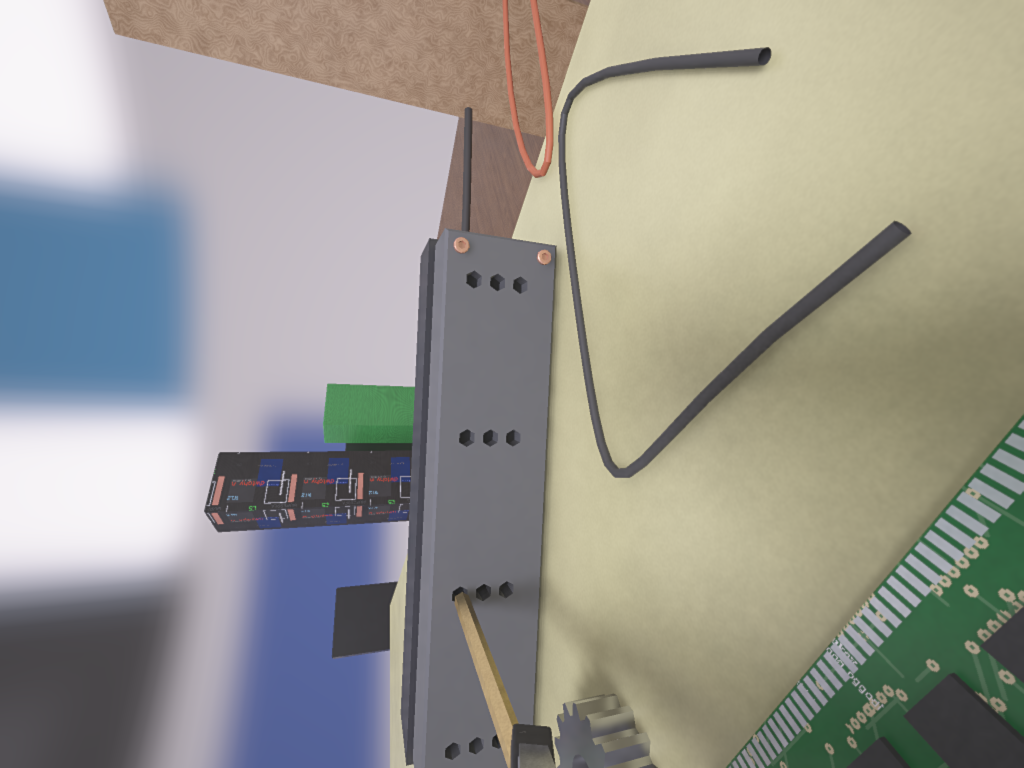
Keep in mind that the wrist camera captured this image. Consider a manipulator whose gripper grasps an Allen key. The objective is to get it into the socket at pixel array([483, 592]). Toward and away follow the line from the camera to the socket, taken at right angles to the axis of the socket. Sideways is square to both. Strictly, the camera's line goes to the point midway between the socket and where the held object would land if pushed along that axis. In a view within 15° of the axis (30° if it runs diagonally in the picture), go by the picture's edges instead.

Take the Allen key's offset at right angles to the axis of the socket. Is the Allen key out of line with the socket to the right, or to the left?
left

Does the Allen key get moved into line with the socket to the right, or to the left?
right

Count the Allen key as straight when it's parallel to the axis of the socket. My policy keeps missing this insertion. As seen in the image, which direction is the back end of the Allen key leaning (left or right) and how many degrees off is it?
Left, 2 degrees

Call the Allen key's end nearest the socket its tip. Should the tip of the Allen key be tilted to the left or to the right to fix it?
The tip should be tilted to the left.

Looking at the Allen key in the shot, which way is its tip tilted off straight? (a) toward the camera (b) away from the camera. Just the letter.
a

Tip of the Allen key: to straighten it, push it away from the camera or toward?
Away
